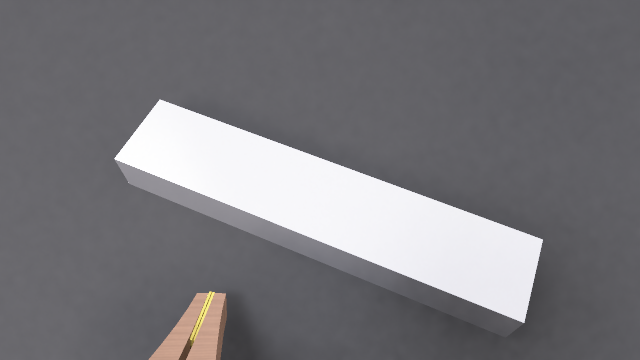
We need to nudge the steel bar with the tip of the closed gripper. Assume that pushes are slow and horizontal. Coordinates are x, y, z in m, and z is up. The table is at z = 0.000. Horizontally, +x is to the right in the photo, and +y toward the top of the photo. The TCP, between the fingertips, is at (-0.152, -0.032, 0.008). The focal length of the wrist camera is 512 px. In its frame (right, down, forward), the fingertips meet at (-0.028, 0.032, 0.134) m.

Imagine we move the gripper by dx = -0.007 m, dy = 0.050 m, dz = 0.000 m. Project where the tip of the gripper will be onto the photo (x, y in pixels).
(208, 146)

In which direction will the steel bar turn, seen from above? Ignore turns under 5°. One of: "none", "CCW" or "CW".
CW

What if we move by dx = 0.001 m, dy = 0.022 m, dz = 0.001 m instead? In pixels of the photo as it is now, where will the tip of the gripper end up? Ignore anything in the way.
(223, 224)
